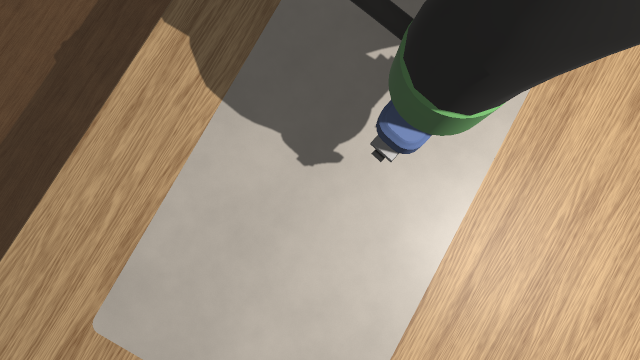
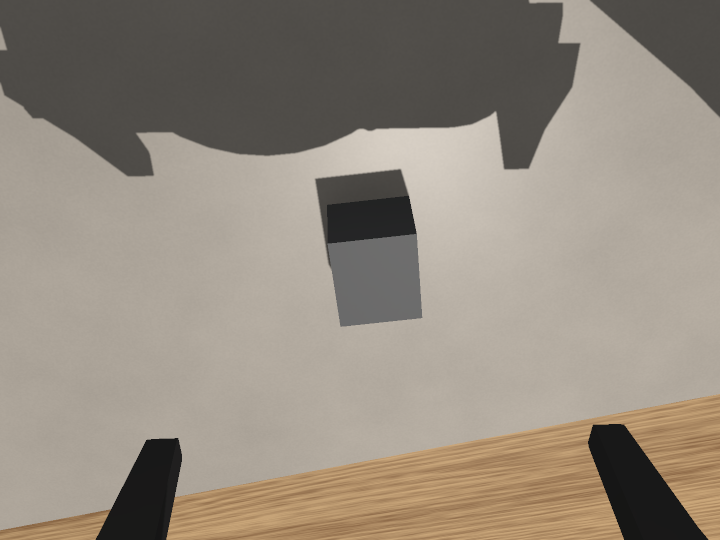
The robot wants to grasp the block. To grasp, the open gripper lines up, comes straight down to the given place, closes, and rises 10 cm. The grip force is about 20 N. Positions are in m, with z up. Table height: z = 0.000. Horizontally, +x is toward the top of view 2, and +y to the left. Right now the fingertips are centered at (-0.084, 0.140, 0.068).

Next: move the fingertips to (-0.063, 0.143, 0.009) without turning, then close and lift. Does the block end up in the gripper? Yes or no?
No
